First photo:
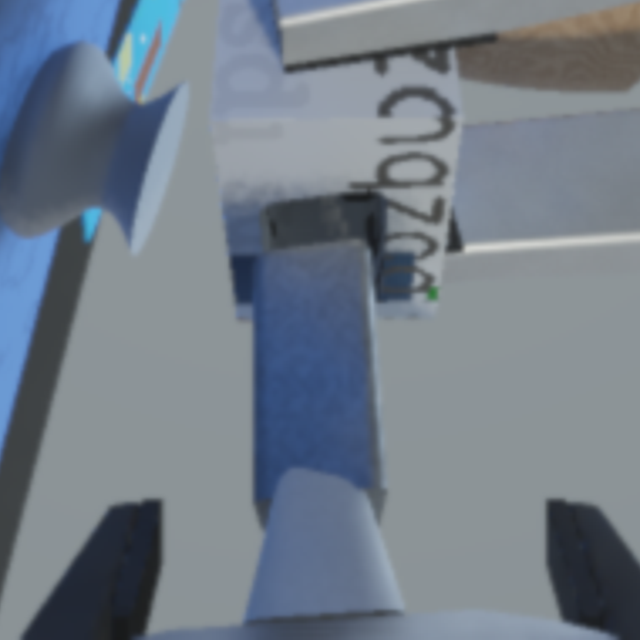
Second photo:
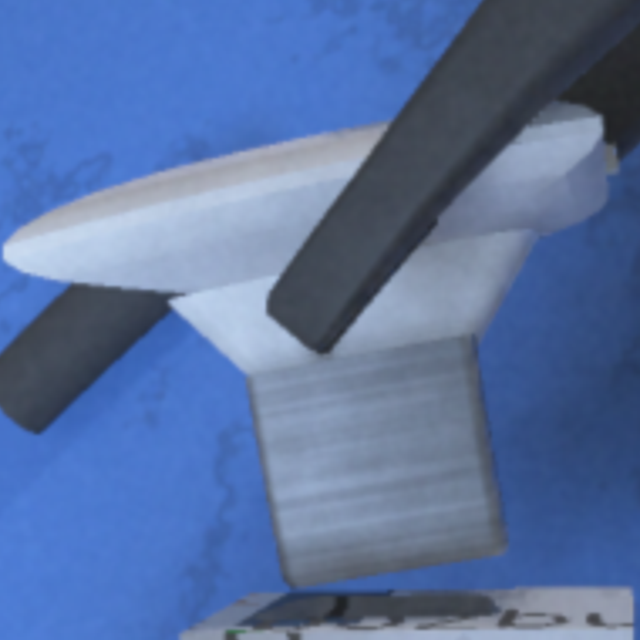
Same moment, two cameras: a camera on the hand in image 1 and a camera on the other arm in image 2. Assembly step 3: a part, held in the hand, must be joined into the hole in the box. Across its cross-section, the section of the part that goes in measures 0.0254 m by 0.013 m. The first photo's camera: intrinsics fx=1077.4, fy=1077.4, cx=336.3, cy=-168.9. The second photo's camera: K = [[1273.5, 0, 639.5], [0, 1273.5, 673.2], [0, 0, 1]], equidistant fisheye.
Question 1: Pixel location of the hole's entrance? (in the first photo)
[323, 249]
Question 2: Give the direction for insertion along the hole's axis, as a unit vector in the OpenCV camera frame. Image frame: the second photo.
[0.00, 0.98, 0.22]
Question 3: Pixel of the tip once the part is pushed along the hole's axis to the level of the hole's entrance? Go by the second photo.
[404, 603]
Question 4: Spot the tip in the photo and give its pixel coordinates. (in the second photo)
[403, 562]
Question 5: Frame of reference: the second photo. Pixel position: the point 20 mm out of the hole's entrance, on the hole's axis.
[378, 426]
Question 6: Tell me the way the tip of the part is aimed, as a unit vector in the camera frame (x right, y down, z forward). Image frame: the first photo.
[-0.05, -0.76, 0.65]
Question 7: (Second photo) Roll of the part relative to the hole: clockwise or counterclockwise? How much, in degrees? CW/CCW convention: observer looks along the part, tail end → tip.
0 deg
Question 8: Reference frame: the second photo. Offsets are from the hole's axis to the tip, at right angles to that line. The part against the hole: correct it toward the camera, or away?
toward the camera
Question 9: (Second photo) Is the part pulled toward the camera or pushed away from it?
pushed
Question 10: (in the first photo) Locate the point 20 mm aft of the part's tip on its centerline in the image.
[318, 474]
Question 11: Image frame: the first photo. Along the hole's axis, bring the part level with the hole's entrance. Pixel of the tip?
[311, 241]
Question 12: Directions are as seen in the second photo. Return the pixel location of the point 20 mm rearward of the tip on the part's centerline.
[372, 386]
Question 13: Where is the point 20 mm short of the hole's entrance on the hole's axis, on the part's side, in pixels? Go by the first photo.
[325, 426]
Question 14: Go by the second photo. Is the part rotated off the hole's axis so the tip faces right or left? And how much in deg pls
8 deg right
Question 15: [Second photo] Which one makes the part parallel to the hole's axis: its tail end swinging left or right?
Right
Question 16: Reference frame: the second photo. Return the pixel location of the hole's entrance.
[384, 606]
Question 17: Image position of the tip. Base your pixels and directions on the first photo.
[311, 278]
